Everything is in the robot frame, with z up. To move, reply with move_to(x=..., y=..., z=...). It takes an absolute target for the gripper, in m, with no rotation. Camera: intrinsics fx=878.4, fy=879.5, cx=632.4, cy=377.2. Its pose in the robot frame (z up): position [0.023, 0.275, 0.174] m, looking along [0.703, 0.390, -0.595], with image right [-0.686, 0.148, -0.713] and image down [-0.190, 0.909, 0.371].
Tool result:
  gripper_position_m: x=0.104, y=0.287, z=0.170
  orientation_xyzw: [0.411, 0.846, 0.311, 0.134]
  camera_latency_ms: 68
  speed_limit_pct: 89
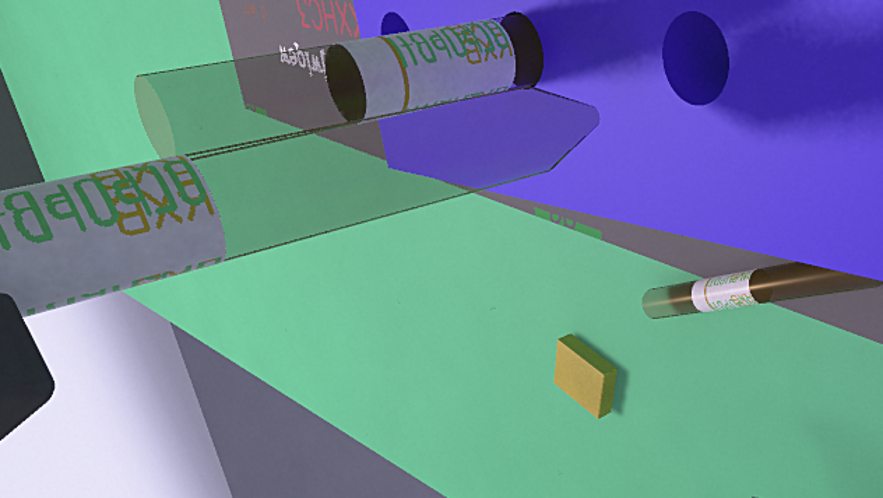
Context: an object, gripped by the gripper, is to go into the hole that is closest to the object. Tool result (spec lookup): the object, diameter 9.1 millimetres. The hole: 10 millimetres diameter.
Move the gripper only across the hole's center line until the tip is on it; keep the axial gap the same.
move_to(x=0.097, y=0.283, z=0.170)
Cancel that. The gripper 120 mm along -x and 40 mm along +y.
move_to(x=-0.016, y=0.327, z=0.170)
